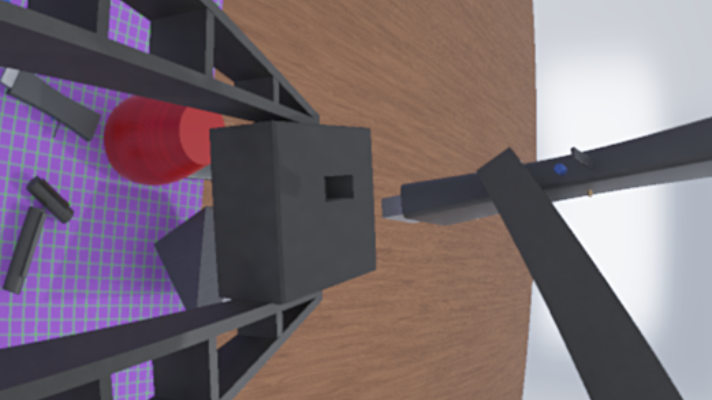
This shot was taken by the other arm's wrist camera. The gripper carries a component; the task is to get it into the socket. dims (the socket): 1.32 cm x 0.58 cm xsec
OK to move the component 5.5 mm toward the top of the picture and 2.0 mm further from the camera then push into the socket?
Not yet. Swing the component's back end 9° toward the bottom of the picture and 8° further from the camera, pivoting on its tip. Roll it 12° anticlockwise, as seen from its back end. Then make that move, and slide it straight in.

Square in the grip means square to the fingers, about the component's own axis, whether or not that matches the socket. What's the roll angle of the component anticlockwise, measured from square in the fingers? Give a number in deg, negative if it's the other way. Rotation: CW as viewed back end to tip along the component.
-2

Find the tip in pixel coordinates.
[396, 211]

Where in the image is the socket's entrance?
[339, 187]

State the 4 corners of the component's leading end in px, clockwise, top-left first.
[381, 199], [409, 205], [410, 222], [382, 217]

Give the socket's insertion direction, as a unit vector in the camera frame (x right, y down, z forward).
[-0.83, 0.02, 0.55]

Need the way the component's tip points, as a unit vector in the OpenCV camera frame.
[-0.74, 0.17, 0.65]

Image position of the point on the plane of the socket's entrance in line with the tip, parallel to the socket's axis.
[335, 211]
